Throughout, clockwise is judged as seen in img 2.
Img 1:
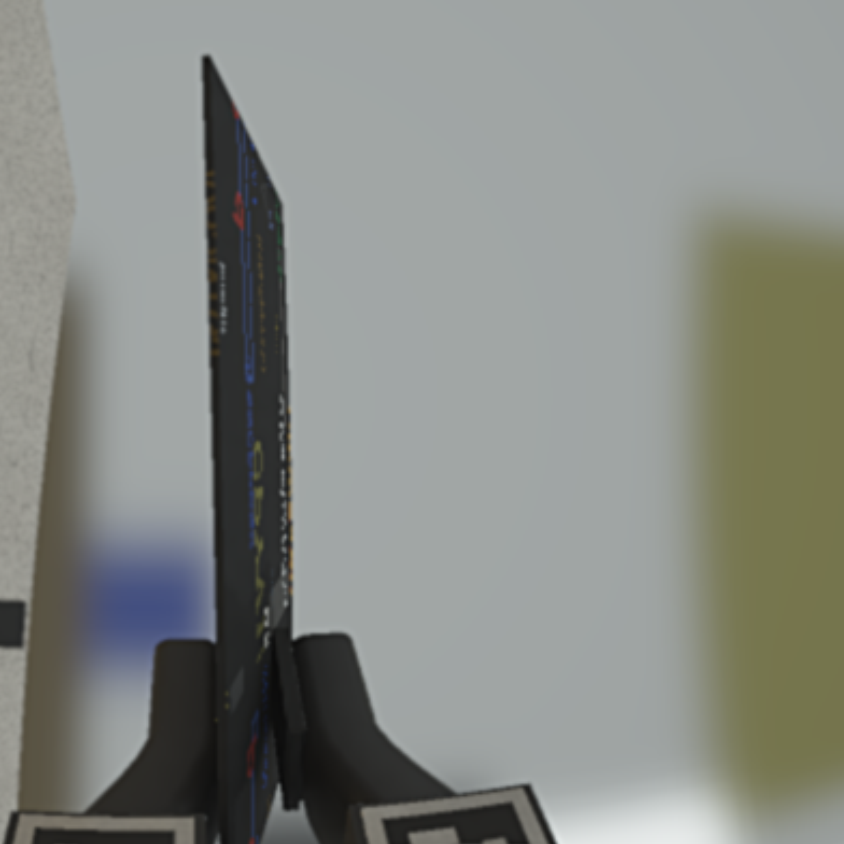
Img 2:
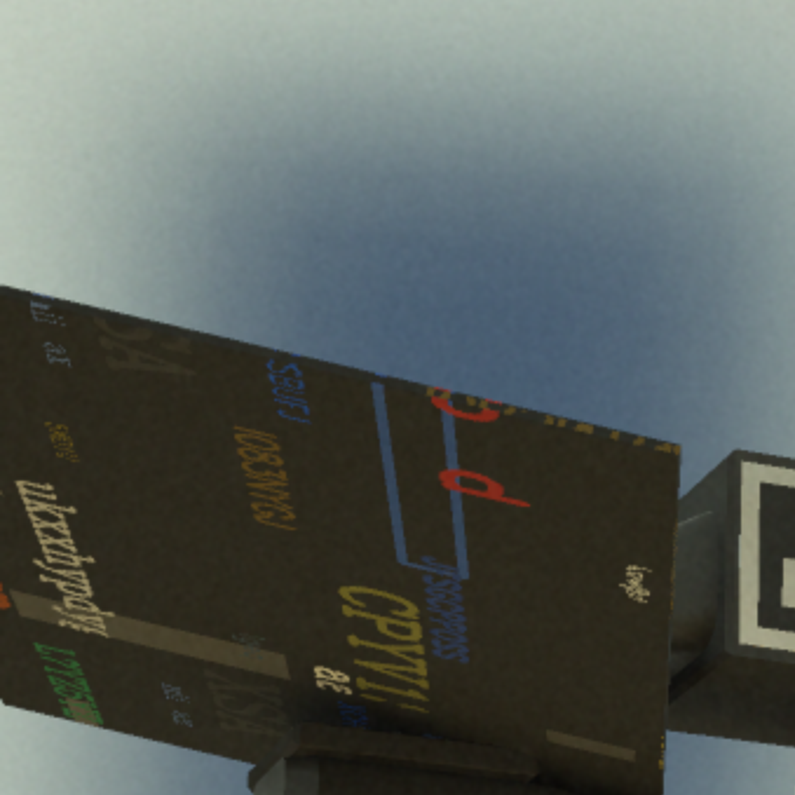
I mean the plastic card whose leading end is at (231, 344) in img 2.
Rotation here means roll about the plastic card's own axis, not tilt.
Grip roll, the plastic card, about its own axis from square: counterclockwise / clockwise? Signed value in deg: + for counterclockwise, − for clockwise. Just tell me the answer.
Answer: -13

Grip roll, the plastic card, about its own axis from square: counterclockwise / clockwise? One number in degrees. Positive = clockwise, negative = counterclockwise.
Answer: 13
